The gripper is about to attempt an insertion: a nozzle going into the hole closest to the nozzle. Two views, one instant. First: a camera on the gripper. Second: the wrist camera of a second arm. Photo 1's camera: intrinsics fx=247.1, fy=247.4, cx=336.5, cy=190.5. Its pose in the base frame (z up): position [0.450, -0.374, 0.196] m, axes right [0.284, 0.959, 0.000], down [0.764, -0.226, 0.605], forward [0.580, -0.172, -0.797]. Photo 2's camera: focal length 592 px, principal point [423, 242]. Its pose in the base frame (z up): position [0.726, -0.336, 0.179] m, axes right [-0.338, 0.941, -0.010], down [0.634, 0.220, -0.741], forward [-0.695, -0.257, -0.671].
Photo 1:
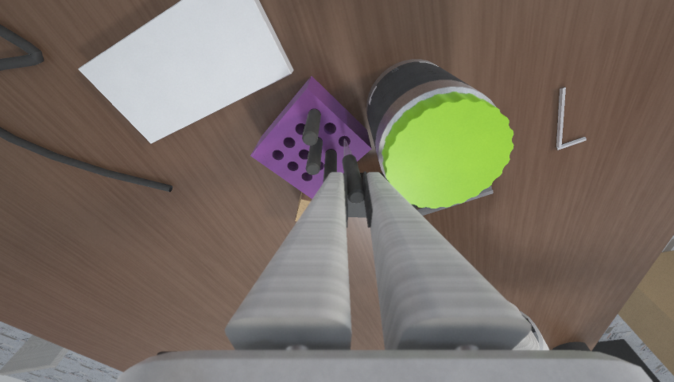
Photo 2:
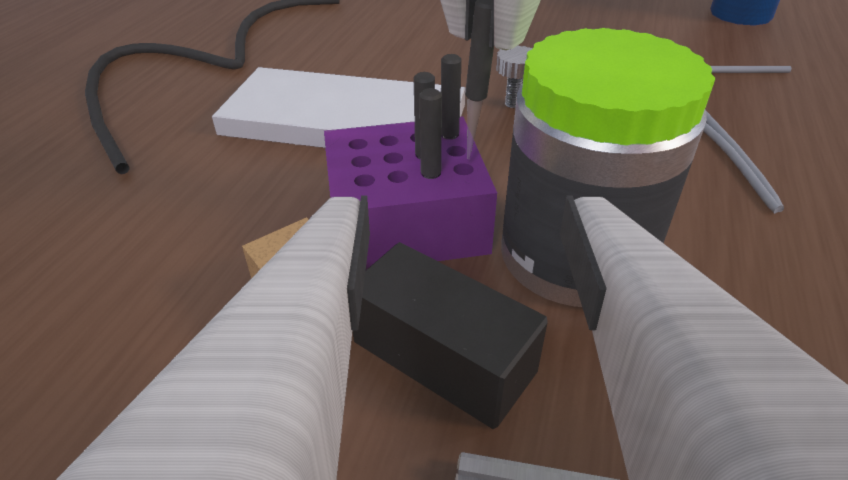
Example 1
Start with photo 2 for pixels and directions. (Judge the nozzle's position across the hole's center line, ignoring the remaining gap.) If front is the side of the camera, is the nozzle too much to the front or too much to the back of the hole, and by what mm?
Too much to the back, 2.6 mm.
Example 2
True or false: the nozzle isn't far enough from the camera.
False
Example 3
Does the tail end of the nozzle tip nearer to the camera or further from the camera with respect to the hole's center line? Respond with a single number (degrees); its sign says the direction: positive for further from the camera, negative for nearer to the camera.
-1
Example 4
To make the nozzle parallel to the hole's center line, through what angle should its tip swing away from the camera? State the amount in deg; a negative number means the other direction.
-1
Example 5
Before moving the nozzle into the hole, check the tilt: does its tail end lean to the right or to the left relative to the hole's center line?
Right
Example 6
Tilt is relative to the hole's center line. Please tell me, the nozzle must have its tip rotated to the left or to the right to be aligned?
To the right.
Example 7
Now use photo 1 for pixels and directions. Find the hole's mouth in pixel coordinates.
[344, 141]
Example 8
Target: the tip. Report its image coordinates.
[344, 139]
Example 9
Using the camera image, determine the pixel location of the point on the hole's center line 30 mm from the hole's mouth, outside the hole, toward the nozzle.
[345, 163]
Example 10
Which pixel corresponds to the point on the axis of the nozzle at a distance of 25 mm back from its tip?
[348, 156]
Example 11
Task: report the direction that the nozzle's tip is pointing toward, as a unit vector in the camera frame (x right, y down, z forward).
[-0.06, -0.59, 0.81]
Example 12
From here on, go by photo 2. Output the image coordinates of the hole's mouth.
[463, 169]
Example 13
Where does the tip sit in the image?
[468, 158]
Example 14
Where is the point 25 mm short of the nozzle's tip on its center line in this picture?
[474, 106]
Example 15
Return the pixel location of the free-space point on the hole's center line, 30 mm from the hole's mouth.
[466, 105]
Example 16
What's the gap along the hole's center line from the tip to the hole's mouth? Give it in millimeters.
3.7 mm
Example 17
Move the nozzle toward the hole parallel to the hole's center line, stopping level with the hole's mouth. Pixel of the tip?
[467, 165]
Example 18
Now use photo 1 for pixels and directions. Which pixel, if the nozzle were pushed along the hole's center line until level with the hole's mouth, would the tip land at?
[344, 137]
